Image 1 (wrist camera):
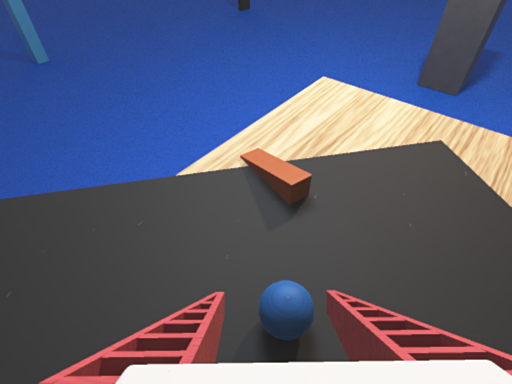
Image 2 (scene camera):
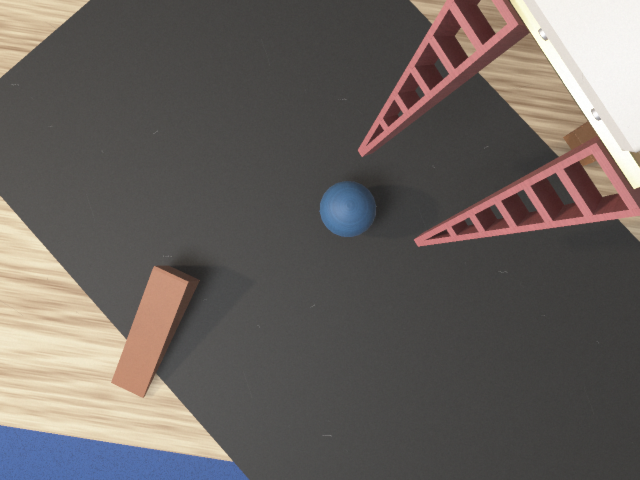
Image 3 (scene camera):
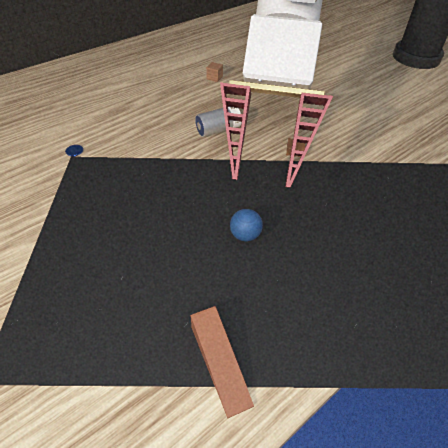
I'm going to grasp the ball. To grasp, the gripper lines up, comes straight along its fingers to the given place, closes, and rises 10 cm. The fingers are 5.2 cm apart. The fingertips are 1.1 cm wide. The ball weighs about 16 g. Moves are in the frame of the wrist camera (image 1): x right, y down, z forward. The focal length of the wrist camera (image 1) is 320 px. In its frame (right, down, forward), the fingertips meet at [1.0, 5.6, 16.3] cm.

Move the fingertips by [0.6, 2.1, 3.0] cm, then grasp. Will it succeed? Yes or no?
No

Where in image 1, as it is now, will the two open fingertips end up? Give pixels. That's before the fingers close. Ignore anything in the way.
[238, 320] and [324, 319]

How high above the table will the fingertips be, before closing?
3.1 cm

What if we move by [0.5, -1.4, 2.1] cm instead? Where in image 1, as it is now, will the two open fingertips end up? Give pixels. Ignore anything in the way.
[237, 265] and [327, 264]

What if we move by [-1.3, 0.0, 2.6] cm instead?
[206, 287] and [294, 286]

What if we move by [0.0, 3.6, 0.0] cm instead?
[224, 373] and [326, 371]
